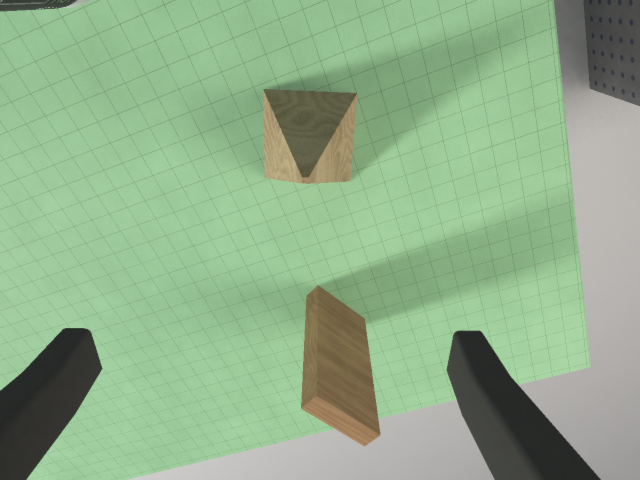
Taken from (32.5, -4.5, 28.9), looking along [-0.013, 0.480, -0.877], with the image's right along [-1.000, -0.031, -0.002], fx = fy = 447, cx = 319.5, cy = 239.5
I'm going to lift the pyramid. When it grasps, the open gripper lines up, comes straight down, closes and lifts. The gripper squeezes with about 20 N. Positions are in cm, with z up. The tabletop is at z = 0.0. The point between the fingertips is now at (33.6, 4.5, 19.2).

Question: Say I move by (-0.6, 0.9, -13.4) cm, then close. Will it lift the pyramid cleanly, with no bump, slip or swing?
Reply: No
